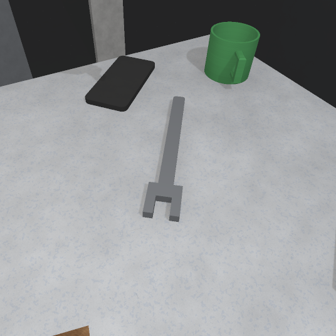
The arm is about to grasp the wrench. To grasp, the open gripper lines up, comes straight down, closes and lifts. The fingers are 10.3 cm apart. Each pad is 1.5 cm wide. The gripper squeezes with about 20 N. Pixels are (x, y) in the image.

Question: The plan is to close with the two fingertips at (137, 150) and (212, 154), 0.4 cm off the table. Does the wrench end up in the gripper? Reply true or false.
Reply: true
